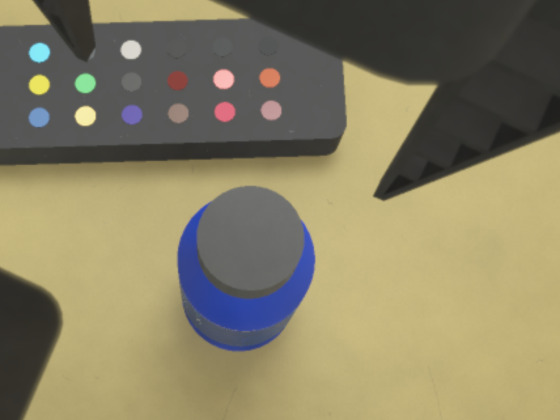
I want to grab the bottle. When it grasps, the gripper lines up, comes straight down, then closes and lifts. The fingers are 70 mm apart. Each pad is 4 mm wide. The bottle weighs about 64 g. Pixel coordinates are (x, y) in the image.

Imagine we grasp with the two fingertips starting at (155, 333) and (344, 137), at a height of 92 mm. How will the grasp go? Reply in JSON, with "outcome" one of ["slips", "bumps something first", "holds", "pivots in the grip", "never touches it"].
{"outcome": "never touches it"}
